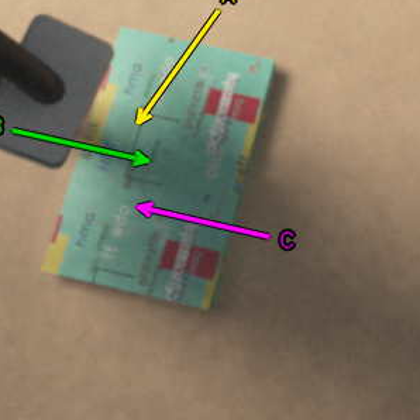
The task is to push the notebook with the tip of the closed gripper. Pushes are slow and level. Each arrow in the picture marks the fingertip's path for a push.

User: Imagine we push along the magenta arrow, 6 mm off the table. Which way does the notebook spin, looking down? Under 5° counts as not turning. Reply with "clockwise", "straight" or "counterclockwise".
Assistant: clockwise

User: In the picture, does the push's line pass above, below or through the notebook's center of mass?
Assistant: Below it

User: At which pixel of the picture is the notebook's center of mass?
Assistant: (165, 163)

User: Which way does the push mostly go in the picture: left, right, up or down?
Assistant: left

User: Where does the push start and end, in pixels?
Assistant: From (267, 236) to (139, 207)
